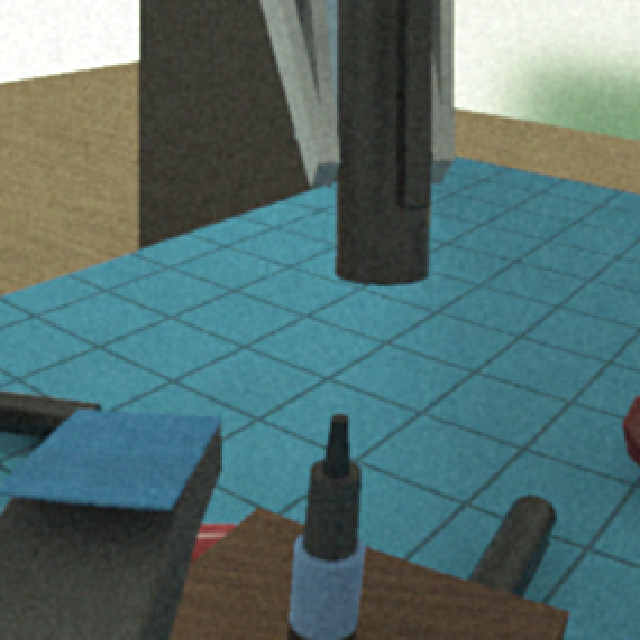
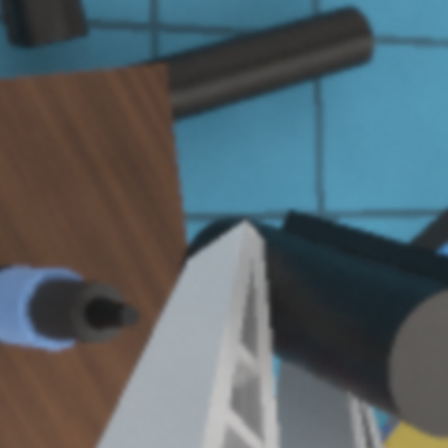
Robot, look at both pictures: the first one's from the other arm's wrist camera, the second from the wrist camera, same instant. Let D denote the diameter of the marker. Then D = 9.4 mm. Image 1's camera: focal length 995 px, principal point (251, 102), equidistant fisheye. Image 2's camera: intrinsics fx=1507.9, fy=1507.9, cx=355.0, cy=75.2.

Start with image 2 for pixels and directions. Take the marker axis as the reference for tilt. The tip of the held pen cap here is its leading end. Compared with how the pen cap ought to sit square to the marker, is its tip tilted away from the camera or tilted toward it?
Away from the camera
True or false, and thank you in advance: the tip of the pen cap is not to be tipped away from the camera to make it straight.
True
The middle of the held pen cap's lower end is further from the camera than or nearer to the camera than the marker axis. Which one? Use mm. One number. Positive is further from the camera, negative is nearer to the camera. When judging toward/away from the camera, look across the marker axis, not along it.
0.8
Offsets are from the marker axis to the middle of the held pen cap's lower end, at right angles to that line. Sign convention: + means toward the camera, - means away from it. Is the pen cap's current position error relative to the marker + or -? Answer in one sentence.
The error is -.
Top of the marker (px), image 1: (340, 417)
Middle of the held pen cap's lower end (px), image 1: (382, 276)
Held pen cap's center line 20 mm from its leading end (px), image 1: (384, 137)
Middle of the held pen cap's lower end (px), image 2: (232, 271)
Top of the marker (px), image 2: (129, 316)
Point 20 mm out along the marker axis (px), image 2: (197, 322)
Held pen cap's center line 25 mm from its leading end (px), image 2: (317, 306)
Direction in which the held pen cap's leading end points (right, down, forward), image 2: [-0.44, -0.04, 0.90]
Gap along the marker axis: 26.6 mm
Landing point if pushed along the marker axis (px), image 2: (139, 267)
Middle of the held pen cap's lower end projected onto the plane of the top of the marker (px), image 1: (368, 434)
